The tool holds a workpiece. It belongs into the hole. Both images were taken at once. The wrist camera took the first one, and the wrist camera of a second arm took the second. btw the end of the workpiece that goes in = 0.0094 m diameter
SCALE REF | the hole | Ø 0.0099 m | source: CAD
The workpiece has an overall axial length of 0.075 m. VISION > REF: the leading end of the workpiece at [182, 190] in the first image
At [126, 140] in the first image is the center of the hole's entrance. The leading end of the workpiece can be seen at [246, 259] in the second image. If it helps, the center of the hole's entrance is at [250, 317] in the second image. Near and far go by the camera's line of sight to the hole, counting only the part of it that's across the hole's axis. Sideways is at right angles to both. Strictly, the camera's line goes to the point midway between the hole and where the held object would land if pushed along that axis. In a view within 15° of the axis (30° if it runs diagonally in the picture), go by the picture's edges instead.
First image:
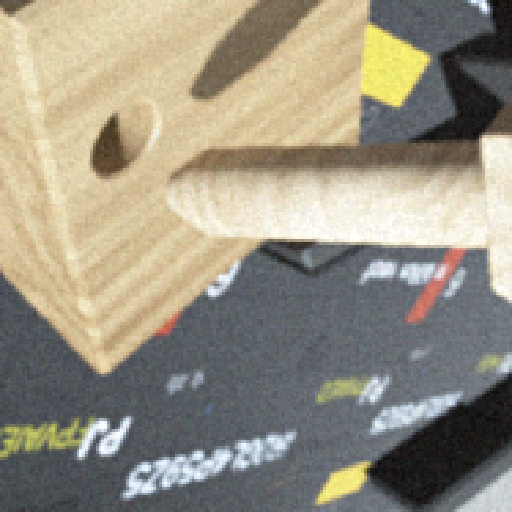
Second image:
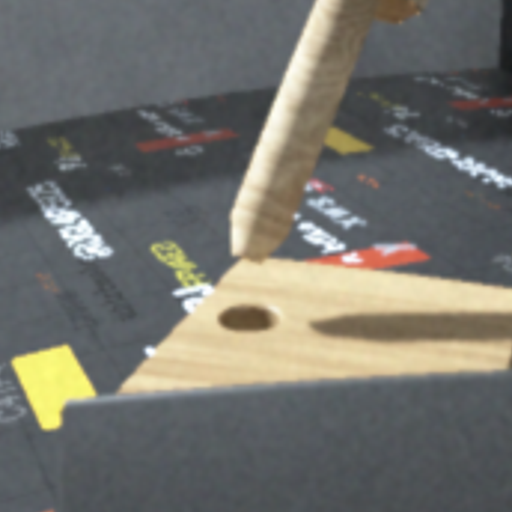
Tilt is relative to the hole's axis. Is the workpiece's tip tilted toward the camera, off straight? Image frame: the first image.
No.
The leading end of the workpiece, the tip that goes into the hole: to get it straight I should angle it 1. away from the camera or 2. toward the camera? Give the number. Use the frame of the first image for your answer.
2
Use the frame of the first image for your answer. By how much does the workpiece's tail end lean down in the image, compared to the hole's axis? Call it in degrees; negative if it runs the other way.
-25
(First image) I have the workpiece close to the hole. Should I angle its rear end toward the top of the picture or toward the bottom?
Bottom
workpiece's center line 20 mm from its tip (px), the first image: [311, 192]
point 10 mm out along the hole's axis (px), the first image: [180, 188]
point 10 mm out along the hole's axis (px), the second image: [247, 260]
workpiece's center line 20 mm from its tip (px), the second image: [291, 143]
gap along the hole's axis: 10 mm
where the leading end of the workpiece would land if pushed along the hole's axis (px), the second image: [249, 317]
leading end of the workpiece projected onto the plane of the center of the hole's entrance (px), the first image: [126, 140]
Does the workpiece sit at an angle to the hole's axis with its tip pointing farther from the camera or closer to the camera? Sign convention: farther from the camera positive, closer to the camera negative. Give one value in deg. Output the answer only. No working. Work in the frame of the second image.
-26
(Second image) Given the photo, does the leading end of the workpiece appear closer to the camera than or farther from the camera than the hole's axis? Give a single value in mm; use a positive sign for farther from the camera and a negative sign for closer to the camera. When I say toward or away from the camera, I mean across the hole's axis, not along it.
0
